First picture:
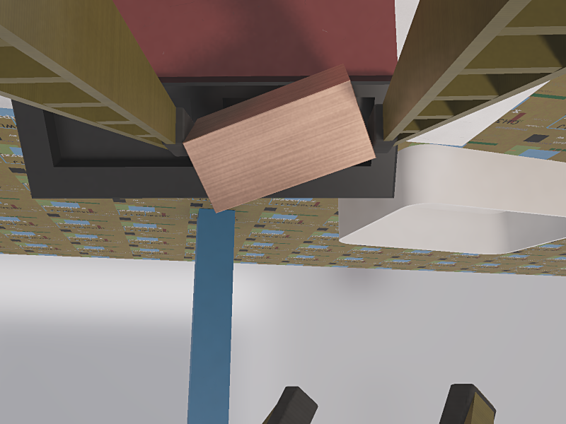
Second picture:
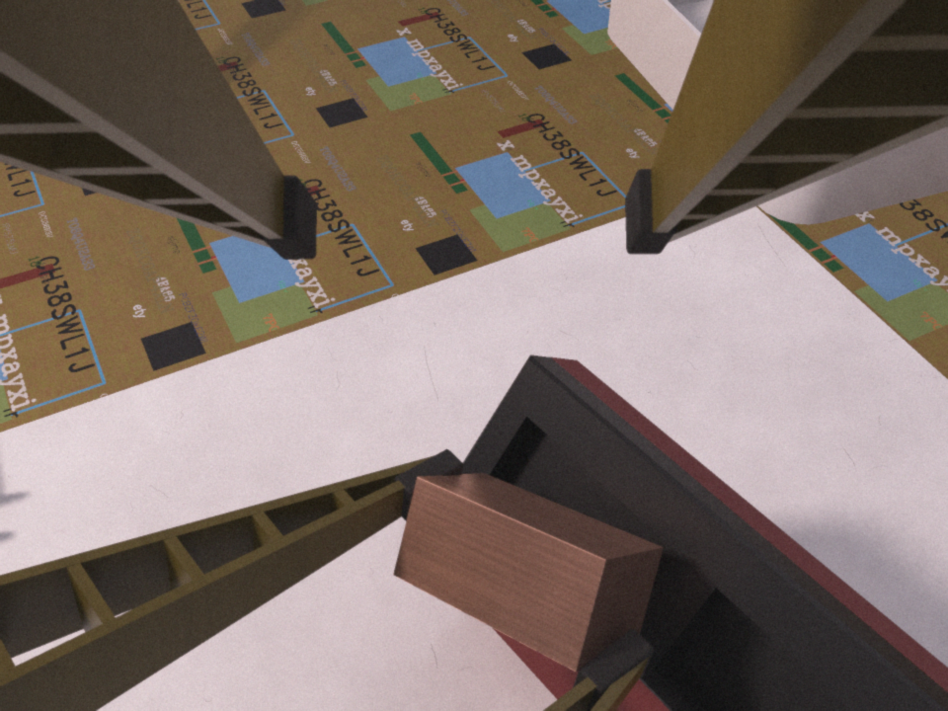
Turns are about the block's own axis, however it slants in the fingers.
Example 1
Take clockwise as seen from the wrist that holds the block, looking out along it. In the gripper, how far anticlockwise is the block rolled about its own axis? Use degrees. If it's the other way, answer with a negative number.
+20
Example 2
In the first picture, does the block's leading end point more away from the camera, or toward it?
Away
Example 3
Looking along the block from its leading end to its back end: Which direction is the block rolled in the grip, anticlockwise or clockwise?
Clockwise
